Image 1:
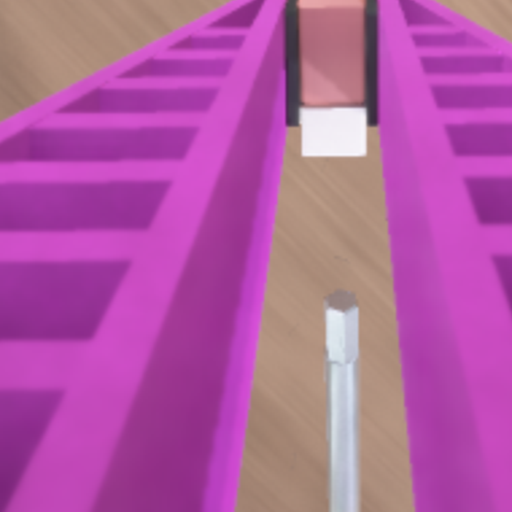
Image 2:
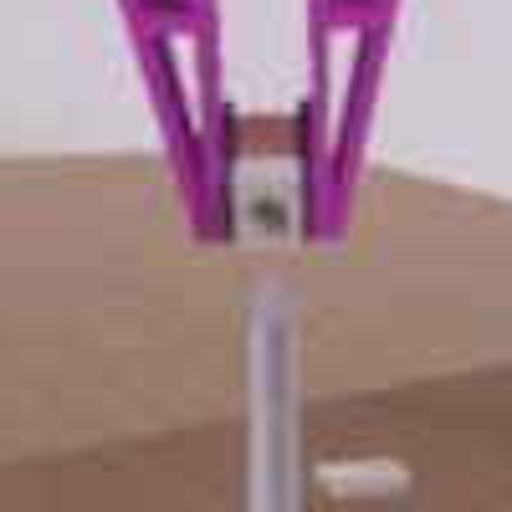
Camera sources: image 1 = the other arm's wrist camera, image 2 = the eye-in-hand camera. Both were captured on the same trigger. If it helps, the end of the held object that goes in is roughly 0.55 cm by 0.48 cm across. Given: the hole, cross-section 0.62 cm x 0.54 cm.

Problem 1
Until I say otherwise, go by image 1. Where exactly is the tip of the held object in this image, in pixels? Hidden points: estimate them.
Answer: (341, 300)

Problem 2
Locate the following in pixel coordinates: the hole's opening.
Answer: (334, 136)

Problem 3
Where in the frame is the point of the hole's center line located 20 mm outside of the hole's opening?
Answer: (335, 249)

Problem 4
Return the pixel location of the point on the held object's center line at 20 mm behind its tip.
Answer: (342, 396)

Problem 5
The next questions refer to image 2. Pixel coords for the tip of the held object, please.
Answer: (273, 295)

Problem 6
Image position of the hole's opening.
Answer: (268, 217)

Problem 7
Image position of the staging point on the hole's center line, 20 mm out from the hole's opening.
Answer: (268, 289)

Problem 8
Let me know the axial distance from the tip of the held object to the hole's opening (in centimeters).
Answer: 2.7

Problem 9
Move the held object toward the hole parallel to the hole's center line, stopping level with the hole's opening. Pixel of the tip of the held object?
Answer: (273, 196)

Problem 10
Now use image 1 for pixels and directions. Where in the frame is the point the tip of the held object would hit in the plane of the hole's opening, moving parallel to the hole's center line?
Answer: (339, 148)

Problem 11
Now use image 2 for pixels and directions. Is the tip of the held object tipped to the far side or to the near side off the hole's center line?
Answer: Near side

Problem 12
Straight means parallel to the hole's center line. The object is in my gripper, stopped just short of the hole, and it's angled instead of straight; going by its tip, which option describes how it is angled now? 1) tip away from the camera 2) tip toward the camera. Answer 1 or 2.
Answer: 2

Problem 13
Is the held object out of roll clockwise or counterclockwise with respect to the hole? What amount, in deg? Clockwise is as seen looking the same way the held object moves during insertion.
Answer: Unclear from this view: probably between 22.0° clockwise and 9.0° counterclockwise. A closer look or another angle would help.

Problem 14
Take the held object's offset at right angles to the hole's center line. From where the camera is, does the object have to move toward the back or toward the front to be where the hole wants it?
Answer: back

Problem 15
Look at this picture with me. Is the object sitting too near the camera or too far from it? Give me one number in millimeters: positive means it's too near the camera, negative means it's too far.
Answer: +3 mm

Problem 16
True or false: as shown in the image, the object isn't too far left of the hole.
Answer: True

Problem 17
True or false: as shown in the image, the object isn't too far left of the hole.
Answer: True

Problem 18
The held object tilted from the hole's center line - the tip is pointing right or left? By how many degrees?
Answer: 0.1° left

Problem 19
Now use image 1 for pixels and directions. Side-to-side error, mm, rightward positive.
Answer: 1 mm

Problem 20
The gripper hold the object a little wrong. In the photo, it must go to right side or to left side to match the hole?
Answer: Left side
